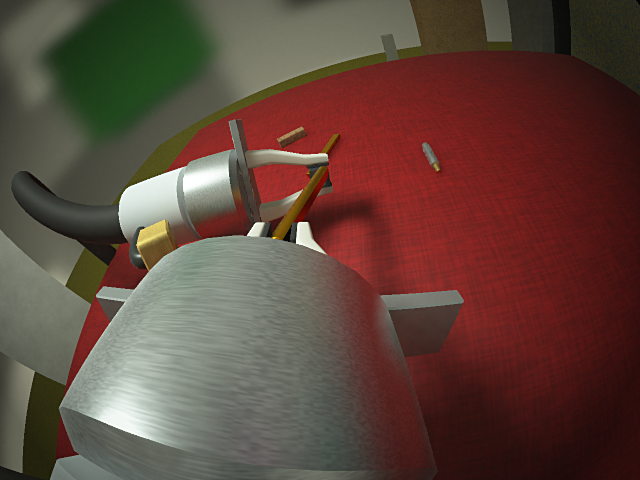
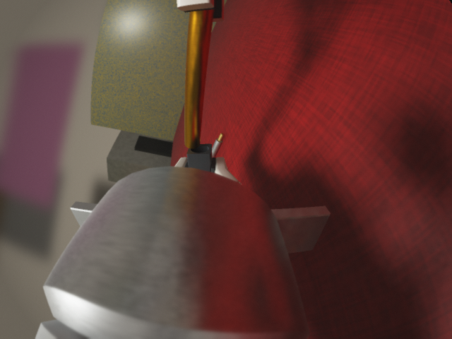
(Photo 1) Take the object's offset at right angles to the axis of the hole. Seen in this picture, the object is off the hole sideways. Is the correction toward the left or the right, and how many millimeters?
Toward the left, 2.9 mm
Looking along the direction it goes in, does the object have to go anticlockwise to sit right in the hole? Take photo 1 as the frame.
Yes
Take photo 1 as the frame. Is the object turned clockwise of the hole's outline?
Yes.
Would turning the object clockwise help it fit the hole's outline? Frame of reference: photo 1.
No.
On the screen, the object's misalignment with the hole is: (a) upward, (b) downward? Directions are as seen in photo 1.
(a) upward
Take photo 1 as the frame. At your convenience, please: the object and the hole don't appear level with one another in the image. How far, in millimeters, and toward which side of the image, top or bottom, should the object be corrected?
Toward the bottom, 5.7 mm
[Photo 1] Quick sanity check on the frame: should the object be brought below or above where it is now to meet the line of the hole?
Below
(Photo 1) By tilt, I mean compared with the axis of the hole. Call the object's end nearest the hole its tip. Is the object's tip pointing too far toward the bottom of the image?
No
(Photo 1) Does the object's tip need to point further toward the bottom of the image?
Yes
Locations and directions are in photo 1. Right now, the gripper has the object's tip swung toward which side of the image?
Right
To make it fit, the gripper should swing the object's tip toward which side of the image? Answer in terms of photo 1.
Left
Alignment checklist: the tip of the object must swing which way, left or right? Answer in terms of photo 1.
left
